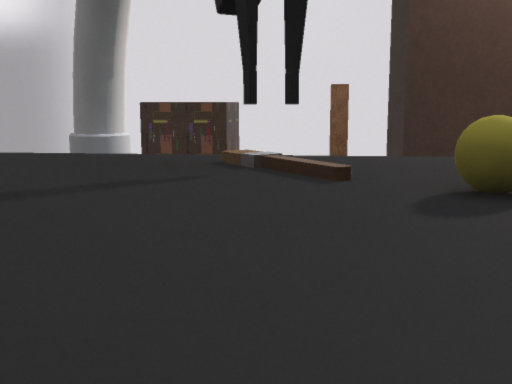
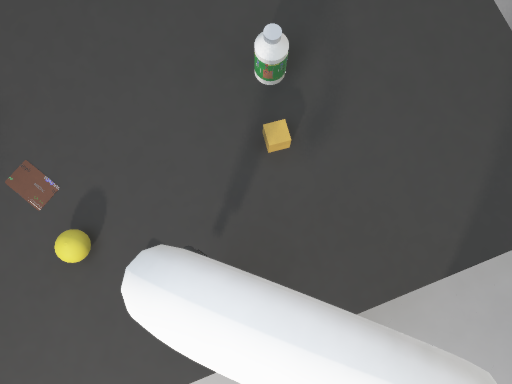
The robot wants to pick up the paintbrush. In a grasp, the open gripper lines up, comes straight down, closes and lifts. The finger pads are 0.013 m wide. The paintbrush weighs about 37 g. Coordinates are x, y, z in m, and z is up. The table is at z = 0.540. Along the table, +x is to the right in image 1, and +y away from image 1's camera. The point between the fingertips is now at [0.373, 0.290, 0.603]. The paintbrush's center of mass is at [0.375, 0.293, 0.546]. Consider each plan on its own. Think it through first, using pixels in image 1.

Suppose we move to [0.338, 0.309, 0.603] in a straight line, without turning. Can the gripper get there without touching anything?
Path of the gripper's tip: [271, 104] to [236, 104]
Height above the table: 0.063 m to 0.063 m
Nothing is in the way.
Answer: Yes.

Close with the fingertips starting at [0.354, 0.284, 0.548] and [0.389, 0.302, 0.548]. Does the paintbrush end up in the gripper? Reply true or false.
Open fingertips: [252, 161] and [286, 159]
Their height above the table: 0.008 m
Way in: clear.
The fingers overlap it by 0.004 m from their tips.
Width at the pads: 0.026 m
Once gripped, the pads press on it head-on.
Weight: about 37 g
Center of mass: [273, 161], 0.002 m horizontally from the middle of where it's gripped
The pads can hold that.
Answer: true
